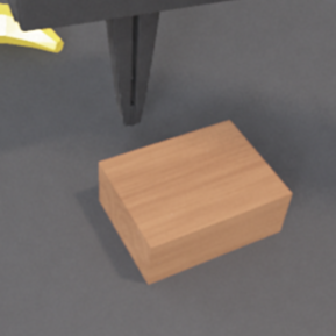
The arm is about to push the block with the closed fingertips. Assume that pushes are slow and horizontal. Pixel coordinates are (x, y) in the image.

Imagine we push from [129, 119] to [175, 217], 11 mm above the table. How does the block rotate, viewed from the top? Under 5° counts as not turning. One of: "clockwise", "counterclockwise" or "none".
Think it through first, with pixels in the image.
In the image, it goes mostly down.
The center of mass is at [191, 197]. Projected to the push's height, it's at [190, 203].
The push's line passes left of the center of mass.
Pushing down, left of the center of mass, turns it counterclockwise.
Answer: counterclockwise
